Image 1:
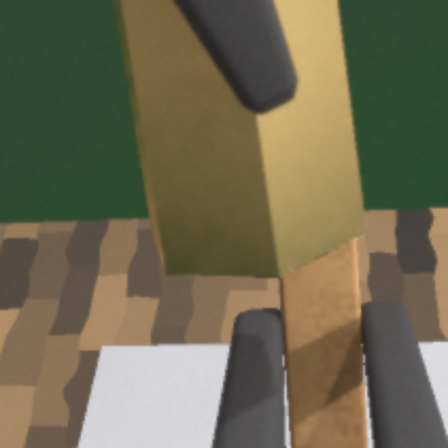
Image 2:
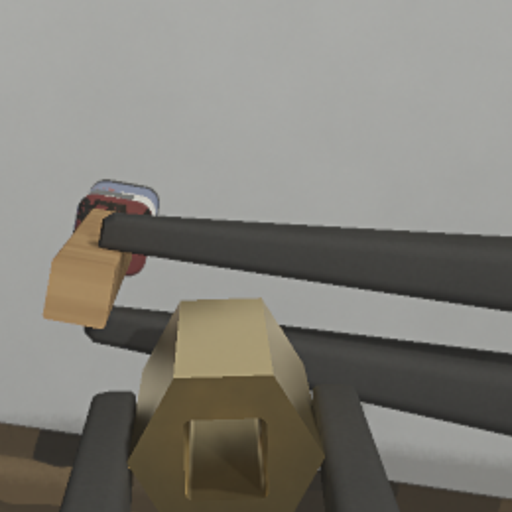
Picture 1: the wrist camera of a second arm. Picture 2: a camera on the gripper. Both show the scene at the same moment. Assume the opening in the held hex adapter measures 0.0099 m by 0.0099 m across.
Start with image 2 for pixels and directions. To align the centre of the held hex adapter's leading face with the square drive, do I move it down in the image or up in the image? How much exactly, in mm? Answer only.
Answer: up, 10.0 mm
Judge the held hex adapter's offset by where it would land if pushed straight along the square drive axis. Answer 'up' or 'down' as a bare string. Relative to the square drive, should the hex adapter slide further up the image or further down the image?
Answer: up
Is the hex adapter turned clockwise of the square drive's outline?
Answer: No.
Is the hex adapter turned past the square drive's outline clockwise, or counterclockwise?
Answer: counterclockwise
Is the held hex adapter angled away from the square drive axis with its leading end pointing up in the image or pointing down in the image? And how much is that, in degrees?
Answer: up, 4°
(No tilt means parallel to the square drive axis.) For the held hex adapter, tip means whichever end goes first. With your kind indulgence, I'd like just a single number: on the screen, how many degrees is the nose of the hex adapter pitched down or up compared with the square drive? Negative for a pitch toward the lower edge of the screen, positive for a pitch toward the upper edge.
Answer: +4°
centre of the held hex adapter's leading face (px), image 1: (256, 235)
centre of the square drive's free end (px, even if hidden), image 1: (313, 195)
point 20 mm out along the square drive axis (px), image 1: (303, 33)
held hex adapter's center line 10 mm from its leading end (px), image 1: (243, 143)
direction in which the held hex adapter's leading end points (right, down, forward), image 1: [0.13, 0.97, 0.22]
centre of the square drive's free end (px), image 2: (78, 293)
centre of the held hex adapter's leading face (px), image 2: (223, 366)
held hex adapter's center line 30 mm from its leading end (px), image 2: (225, 443)
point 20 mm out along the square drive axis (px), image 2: (62, 321)
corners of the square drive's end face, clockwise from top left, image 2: (52, 256), (115, 267), (104, 329), (41, 318)
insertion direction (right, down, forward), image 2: [0.00, -0.05, 1.00]
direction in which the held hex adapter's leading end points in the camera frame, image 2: [0.00, -0.12, 0.99]
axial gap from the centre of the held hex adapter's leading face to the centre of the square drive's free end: 4.4 mm
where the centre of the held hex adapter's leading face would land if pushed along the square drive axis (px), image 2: (222, 359)
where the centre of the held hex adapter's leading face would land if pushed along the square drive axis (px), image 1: (259, 275)
